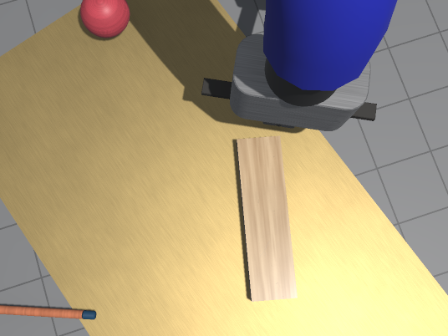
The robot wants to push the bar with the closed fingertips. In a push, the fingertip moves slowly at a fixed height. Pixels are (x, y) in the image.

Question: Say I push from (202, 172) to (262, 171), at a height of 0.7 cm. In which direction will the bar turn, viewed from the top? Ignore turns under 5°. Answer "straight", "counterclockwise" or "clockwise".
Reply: clockwise
